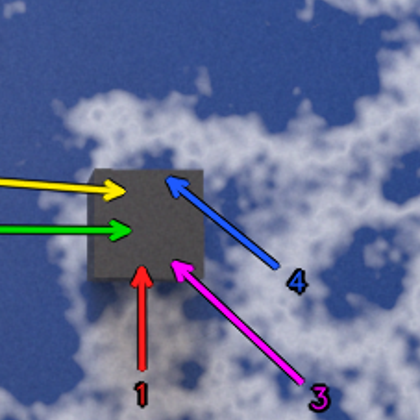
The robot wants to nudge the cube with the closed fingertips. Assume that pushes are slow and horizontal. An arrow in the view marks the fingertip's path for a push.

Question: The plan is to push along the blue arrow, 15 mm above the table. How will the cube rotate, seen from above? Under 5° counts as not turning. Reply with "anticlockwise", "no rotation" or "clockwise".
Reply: anticlockwise
